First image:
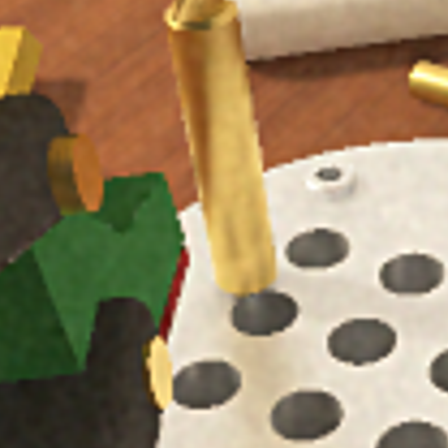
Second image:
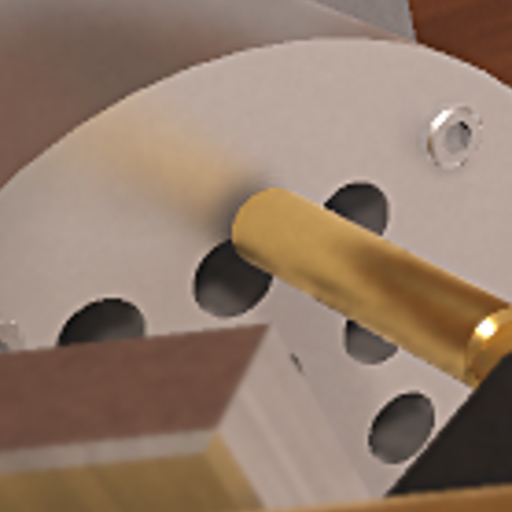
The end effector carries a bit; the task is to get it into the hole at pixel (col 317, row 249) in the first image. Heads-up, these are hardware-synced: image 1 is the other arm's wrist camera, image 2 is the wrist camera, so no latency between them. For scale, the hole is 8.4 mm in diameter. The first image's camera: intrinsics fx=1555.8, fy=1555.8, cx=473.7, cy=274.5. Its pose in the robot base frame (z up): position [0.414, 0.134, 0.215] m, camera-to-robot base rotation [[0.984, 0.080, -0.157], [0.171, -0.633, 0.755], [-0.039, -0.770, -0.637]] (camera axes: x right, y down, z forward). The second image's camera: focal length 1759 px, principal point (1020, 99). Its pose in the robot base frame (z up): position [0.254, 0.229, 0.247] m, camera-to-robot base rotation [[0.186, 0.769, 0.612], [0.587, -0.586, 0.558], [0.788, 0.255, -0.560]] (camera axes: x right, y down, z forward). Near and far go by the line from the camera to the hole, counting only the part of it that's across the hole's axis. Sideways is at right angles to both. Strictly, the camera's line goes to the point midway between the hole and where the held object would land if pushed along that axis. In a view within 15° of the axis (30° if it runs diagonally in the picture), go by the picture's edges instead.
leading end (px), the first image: (247, 278)
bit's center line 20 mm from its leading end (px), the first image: (224, 145)
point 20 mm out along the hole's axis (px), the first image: (300, 118)
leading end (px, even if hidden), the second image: (265, 223)
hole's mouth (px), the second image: (353, 220)
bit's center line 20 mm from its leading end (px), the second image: (384, 287)
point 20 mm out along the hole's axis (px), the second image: (471, 280)
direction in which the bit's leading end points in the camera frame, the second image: [-0.79, -0.26, 0.56]
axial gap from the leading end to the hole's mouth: 1.0 mm
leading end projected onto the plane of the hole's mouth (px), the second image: (260, 220)
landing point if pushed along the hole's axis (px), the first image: (248, 285)
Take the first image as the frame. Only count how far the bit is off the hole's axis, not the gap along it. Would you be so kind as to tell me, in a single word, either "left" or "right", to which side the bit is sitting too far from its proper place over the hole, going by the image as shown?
left
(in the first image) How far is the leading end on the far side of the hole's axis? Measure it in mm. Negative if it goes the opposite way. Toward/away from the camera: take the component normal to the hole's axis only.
-5.1
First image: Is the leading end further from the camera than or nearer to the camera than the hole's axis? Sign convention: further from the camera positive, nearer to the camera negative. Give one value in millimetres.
-5.1
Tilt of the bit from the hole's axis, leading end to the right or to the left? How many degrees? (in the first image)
0°
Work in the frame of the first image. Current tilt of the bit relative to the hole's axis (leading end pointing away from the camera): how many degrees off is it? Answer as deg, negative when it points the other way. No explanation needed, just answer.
0
